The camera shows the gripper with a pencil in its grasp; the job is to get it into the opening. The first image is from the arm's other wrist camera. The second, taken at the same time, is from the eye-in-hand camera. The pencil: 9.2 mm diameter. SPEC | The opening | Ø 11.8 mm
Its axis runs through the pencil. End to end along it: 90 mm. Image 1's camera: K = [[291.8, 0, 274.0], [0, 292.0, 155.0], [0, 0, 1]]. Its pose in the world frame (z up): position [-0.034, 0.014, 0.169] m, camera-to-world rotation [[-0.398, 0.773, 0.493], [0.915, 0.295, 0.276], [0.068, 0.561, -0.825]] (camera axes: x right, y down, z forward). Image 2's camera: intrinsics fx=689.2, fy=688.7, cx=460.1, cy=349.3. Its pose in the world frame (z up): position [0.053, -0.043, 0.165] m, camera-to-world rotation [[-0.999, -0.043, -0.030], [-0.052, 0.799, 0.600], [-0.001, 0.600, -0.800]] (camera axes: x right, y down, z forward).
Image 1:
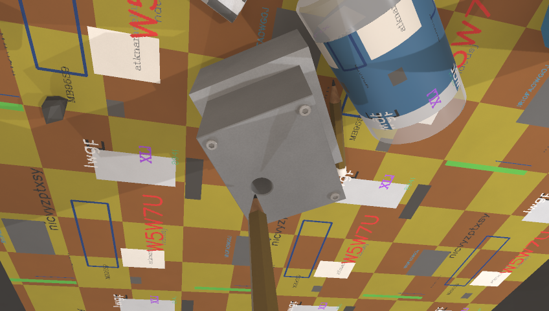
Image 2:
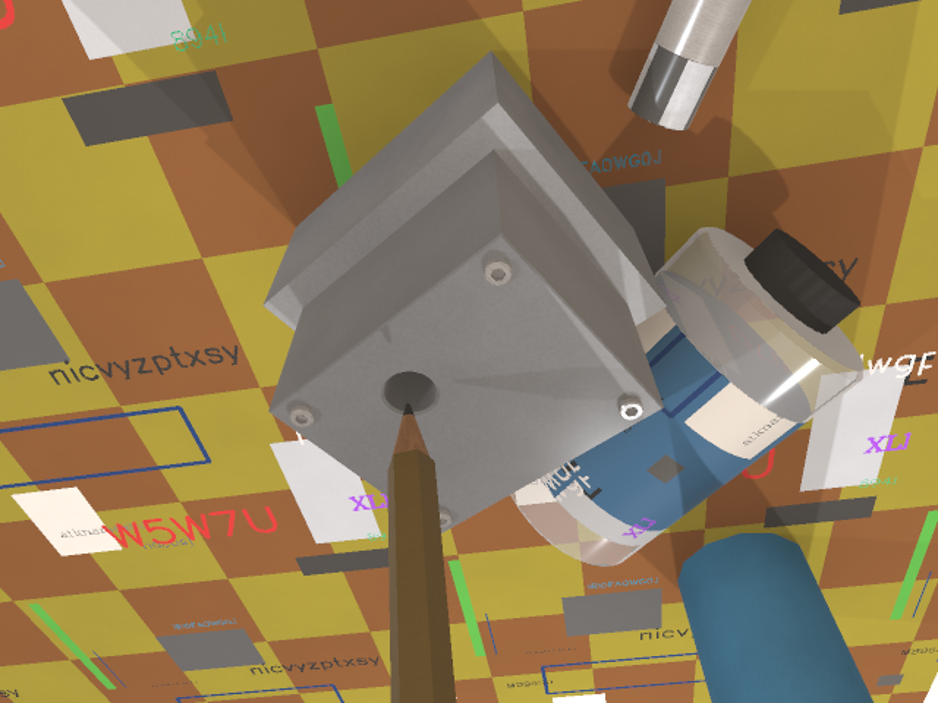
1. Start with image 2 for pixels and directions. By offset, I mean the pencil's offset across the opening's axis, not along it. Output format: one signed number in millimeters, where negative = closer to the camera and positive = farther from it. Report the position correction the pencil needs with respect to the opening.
3.8
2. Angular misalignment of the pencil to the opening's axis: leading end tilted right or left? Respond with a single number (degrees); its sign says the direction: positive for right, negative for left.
-6
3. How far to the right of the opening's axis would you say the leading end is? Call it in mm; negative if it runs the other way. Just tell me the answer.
-0.3
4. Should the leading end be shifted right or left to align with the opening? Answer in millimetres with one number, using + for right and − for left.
0.3
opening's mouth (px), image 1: [261, 186]
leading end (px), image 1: [255, 195]
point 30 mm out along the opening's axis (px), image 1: [263, 230]
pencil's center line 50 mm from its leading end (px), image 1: [262, 278]
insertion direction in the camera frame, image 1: [-0.07, -0.56, 0.82]
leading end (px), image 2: [407, 405]
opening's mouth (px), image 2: [410, 393]
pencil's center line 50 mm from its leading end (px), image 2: [419, 627]
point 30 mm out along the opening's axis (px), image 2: [400, 499]
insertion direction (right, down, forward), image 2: [0.00, -0.60, 0.80]
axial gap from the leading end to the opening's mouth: 7.9 mm
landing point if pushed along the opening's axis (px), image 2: [410, 380]
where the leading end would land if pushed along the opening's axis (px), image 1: [254, 185]
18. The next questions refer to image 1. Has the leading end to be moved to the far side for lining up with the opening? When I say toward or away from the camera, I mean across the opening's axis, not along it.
yes
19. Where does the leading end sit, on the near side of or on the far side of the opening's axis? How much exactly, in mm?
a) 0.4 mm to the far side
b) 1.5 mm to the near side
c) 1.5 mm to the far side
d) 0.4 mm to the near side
b
